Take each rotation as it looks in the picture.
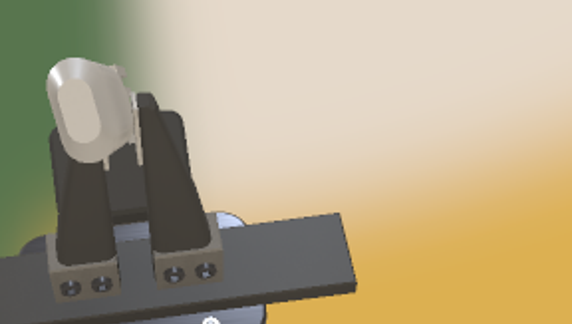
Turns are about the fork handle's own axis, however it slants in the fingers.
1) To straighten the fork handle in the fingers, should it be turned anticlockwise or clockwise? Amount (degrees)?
Clockwise, 9°
